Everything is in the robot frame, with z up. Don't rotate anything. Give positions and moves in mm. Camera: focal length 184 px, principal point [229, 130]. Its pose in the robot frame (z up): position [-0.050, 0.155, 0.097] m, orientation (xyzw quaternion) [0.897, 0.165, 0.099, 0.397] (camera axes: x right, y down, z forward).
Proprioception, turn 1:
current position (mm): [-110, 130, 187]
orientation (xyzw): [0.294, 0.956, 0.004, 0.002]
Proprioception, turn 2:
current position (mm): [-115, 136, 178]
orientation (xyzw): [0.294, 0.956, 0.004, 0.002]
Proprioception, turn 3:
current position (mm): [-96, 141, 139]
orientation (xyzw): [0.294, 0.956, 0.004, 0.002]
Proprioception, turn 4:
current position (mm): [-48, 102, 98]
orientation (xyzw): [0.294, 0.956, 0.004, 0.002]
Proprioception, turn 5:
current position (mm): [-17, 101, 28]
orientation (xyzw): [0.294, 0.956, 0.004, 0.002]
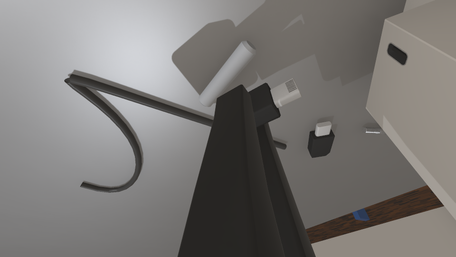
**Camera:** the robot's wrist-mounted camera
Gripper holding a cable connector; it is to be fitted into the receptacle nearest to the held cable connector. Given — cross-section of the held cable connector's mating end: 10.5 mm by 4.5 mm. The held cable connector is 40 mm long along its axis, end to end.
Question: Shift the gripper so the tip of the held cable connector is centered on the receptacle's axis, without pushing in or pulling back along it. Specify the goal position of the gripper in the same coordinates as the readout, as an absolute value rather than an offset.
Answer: [-17, 101, 28]
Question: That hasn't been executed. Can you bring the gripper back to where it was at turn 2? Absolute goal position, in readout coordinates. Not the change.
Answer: [-115, 136, 178]
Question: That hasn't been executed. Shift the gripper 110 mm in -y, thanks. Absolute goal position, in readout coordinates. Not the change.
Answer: [-17, -9, 28]
